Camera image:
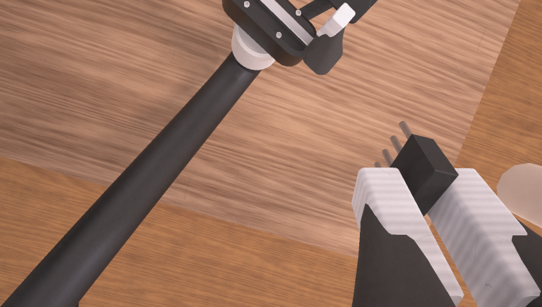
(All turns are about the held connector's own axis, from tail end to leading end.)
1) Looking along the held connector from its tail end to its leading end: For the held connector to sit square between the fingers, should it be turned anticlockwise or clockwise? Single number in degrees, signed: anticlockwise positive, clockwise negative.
15
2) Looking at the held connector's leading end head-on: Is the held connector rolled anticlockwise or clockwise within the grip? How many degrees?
Anticlockwise, 15°
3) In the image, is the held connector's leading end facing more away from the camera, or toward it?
Away
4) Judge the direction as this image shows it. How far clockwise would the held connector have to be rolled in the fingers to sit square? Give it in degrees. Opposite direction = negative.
-15
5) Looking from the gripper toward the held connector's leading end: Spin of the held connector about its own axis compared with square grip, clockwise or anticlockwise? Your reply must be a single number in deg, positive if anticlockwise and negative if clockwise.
-15
